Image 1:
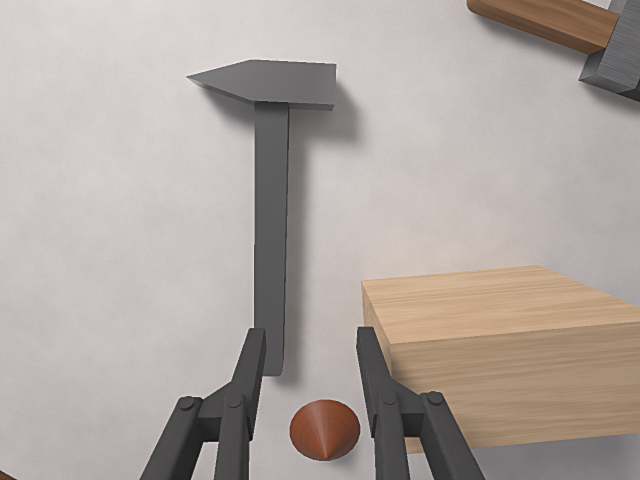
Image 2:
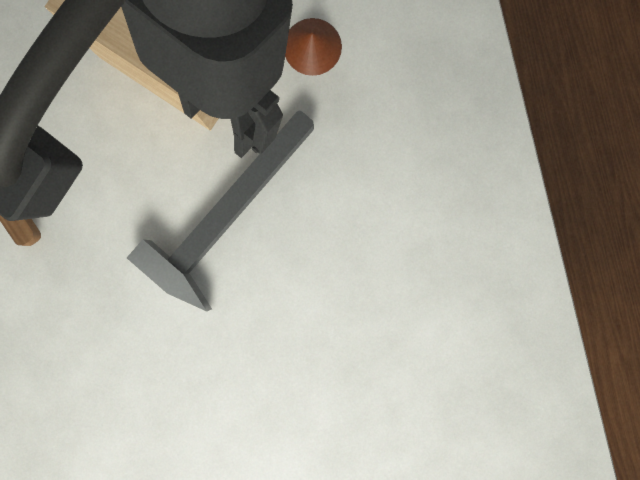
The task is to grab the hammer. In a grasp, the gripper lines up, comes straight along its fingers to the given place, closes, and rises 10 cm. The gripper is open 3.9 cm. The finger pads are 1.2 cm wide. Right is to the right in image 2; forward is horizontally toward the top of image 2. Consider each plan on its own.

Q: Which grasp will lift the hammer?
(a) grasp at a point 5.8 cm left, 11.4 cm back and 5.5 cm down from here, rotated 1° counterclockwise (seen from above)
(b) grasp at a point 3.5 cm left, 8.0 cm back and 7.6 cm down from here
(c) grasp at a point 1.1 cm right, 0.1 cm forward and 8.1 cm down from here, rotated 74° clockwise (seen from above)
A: (b)
